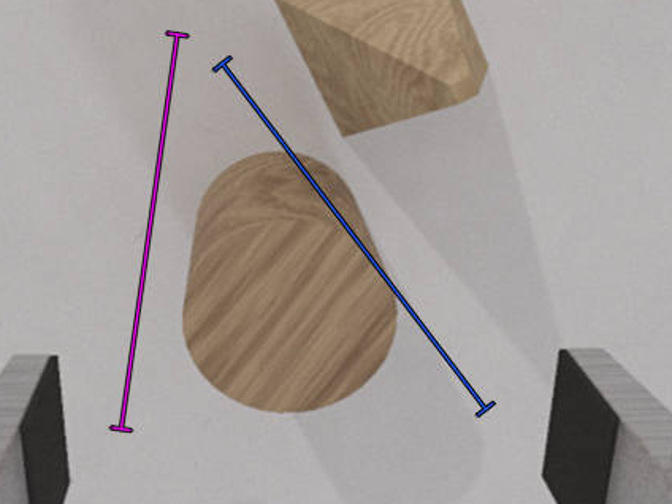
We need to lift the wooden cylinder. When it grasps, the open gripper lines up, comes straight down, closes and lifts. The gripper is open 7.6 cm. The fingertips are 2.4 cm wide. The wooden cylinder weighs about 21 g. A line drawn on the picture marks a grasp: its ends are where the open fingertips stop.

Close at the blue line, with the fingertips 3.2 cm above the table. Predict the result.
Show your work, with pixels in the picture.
Open fingertips: (222, 63) and (485, 409)
Way in: clear.
The fingers overlap it by 0.6 cm from their tips.
Width at the pads: 3.2 cm
Once gripped, the pads press on it about 15° from head-on.
Weight: about 21 g
Center of mass: (283, 270), 1.1 cm horizontally from the middle of where it's gripped
The pads can hold that.
Answer: It's held firmly, and lifts cleanly.
